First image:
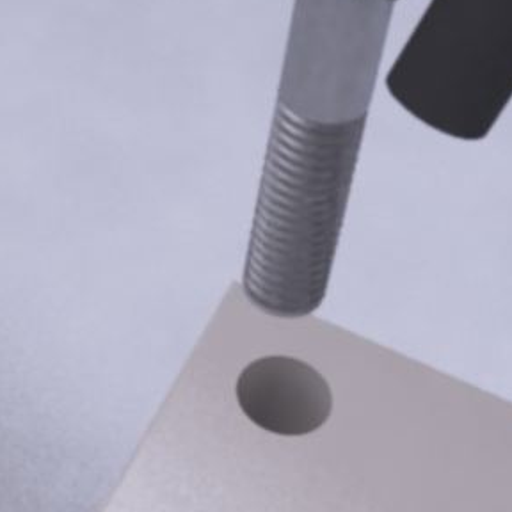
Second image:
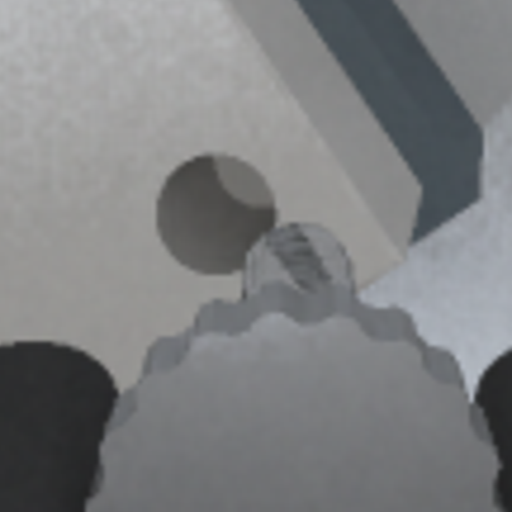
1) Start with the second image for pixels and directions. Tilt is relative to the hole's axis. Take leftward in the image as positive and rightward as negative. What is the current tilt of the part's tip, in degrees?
6°
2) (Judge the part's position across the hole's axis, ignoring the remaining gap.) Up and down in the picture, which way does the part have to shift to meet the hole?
Up
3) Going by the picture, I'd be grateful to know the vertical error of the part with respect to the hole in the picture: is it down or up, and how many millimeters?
Down, 4 mm
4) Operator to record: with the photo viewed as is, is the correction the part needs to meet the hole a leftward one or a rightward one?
Leftward
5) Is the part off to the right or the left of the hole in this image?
The right
